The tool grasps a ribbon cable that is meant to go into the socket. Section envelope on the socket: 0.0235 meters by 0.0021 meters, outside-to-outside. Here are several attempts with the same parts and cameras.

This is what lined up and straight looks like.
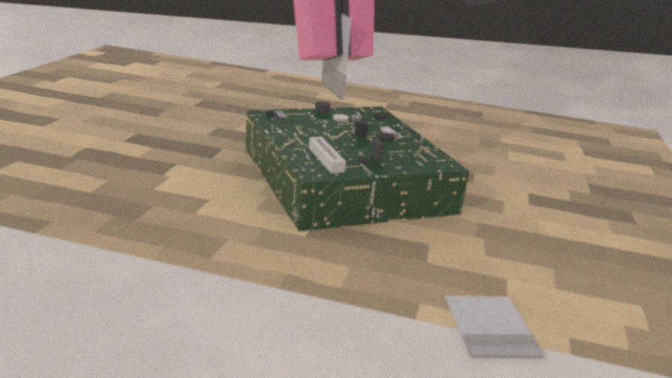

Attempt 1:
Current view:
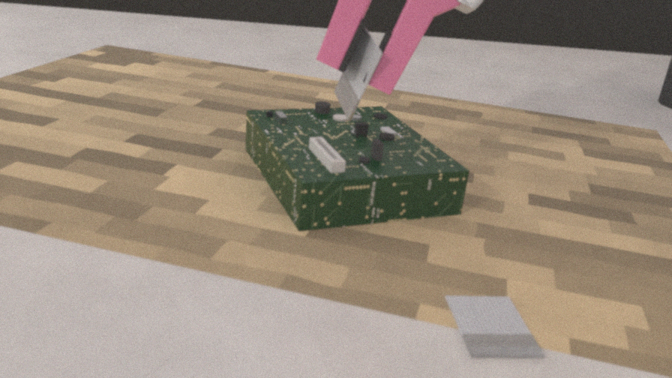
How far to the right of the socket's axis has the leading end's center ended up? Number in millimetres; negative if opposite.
5
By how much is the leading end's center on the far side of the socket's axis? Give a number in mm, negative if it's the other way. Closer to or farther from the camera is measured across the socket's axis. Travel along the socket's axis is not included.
7
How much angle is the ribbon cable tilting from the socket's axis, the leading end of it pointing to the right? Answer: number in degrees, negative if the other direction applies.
-17.9
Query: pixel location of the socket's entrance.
(327, 148)
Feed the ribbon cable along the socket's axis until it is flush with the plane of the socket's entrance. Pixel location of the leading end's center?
(338, 143)
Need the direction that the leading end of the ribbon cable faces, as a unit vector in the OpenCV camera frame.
[-0.39, 0.76, 0.52]

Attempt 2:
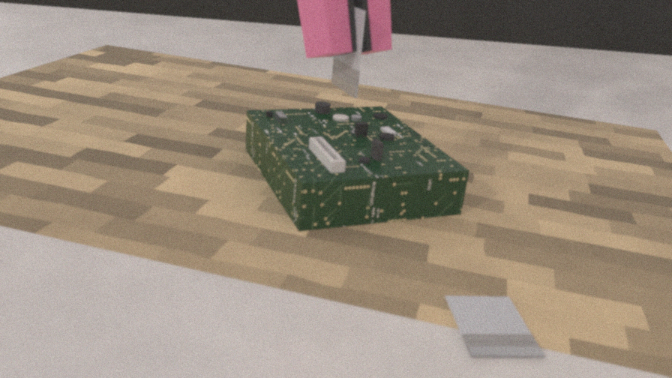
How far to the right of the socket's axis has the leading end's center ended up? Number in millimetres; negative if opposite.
4
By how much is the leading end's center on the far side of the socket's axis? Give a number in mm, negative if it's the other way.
-11
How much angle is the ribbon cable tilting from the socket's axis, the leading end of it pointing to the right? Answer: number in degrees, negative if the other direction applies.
0.1
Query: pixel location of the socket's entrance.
(327, 148)
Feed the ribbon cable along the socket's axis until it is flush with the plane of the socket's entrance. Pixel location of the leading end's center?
(336, 159)
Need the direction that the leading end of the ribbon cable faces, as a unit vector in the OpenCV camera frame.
[-0.09, 0.92, 0.39]

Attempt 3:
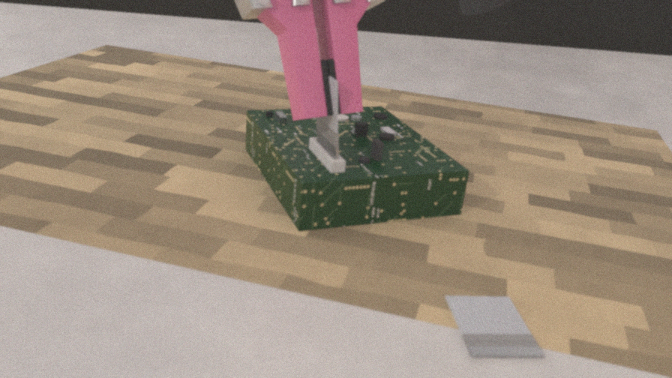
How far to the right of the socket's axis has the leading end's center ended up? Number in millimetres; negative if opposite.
0
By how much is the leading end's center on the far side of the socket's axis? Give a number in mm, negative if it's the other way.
0
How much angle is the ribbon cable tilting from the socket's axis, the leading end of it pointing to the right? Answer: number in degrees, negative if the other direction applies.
5.4
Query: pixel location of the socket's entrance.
(327, 148)
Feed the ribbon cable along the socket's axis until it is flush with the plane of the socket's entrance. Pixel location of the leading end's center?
(327, 148)
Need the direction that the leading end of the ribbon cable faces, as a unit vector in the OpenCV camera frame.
[0.00, 0.90, 0.43]

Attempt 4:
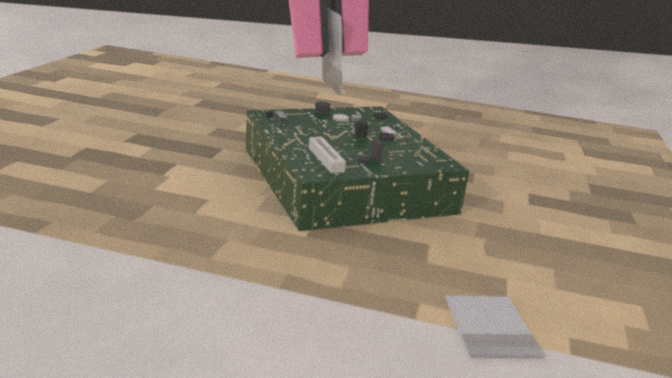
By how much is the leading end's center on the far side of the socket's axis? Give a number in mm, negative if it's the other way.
8
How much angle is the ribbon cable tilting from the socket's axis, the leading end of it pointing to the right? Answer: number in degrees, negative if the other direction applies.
5.5
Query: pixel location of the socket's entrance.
(327, 148)
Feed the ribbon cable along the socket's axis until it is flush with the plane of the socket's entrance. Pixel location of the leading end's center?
(327, 141)
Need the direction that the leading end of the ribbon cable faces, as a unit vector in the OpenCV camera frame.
[0.01, 0.89, 0.45]

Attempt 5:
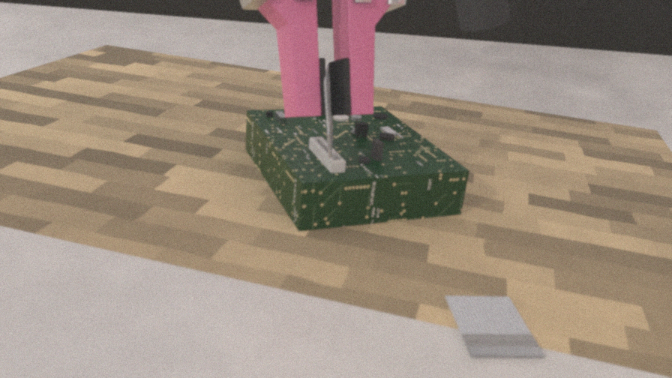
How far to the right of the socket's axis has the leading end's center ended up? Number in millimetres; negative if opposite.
2
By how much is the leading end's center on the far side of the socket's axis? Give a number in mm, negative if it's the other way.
-4
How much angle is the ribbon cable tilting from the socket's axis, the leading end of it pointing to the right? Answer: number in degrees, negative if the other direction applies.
8.1
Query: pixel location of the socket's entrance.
(327, 148)
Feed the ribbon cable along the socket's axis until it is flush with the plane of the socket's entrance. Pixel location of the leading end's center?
(330, 151)
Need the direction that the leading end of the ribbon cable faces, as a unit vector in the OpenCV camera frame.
[0.05, 0.89, 0.45]

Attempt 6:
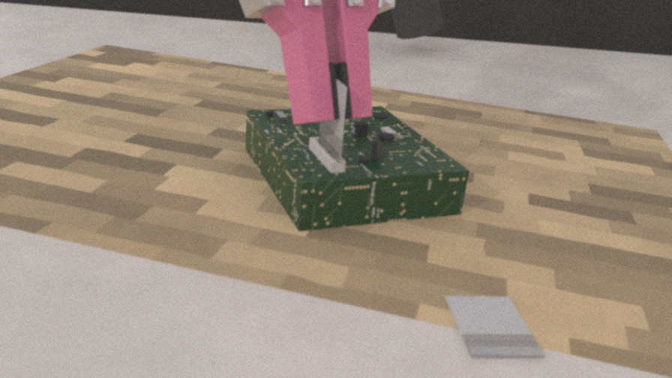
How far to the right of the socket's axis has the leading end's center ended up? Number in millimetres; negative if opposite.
1
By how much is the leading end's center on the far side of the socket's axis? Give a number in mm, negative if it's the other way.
-5
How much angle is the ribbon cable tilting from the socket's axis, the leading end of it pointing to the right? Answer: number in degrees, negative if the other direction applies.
0.8
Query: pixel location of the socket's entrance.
(327, 148)
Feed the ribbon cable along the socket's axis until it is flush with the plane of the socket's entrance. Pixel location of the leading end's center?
(329, 152)
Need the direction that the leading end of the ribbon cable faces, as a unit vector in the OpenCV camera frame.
[-0.07, 0.89, 0.45]

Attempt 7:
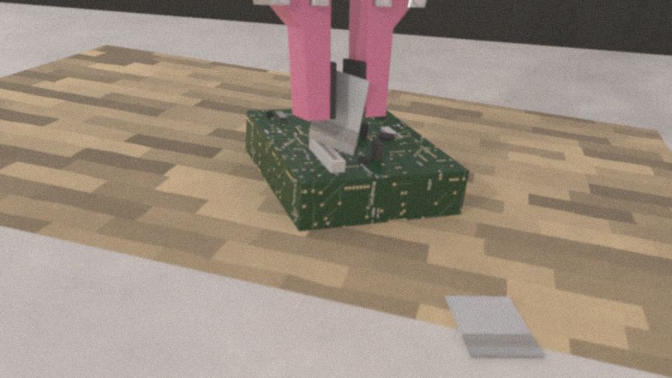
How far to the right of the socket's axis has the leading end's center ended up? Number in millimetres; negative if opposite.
2
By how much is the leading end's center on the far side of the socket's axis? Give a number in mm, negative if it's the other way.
-1
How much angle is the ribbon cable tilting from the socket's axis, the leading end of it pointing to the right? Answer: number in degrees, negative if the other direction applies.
-5.4
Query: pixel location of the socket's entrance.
(327, 148)
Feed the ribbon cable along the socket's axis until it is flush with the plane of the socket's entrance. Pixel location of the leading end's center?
(330, 149)
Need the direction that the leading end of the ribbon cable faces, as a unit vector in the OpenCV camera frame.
[-0.18, 0.91, 0.38]
